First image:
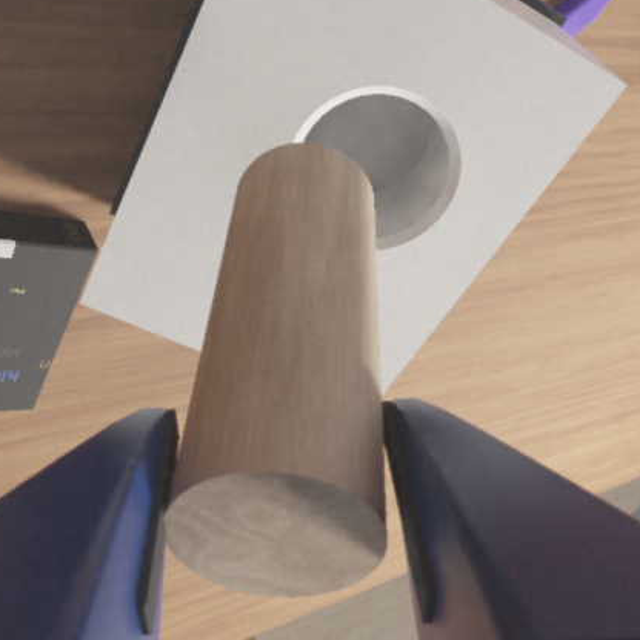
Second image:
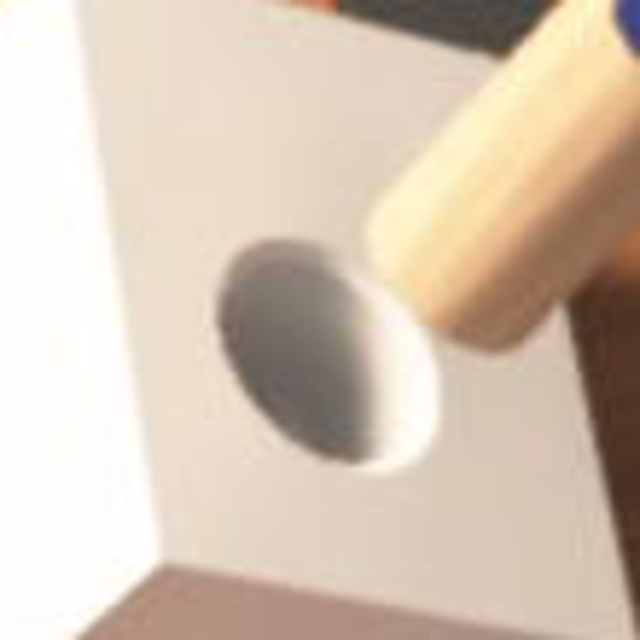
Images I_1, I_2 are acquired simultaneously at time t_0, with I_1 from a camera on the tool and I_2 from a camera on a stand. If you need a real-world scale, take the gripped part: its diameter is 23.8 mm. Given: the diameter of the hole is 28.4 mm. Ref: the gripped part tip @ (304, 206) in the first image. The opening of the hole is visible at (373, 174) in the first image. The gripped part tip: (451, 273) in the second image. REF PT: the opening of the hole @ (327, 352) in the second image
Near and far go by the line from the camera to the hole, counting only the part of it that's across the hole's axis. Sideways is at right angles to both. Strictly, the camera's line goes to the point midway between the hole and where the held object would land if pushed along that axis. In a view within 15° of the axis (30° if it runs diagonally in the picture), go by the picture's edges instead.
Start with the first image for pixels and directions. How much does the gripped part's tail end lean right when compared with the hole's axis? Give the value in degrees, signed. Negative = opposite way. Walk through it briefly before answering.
Tip at (304, 206)
50 mm back along its center line: (284, 426)
If it were straight, that would be at (310, 396)
The difference has a component of 32.0 px left
At about 8.33 px/mm, that's 32.0 / 8.33 = 3.8 mm
Its tail end leans asin(3.8 / 50) = 4° that way, so its tip points right
Final answer: -4

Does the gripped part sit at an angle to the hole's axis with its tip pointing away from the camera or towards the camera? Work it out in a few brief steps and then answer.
If it were straight, the gripped part would be seen about 26° from end-on
It's seen about 32° from end-on
Its tail end leans 32 - 26 = 6° away from the camera, so its tip points towards the camera
Final answer: towards
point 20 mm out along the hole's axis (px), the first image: (384, 225)
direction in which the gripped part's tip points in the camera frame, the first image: [0.07, -0.69, 0.72]
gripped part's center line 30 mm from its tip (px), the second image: (600, 115)
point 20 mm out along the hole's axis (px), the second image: (425, 266)
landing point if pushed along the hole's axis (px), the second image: (394, 324)
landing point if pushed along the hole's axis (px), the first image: (303, 177)

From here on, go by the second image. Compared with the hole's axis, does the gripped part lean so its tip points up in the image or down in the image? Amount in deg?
down, 5°

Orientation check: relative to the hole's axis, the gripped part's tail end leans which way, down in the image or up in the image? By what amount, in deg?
up, 5°
